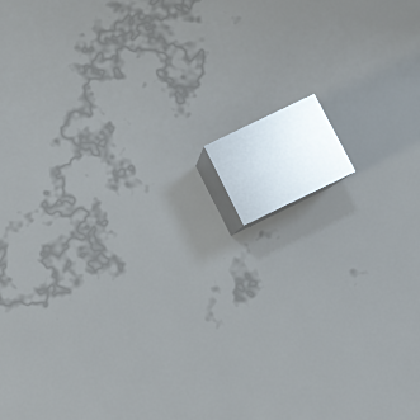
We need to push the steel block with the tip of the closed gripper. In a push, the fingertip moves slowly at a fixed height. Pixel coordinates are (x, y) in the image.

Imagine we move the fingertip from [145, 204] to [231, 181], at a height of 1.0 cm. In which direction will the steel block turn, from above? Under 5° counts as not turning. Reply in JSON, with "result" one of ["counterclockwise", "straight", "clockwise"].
{"result": "straight"}
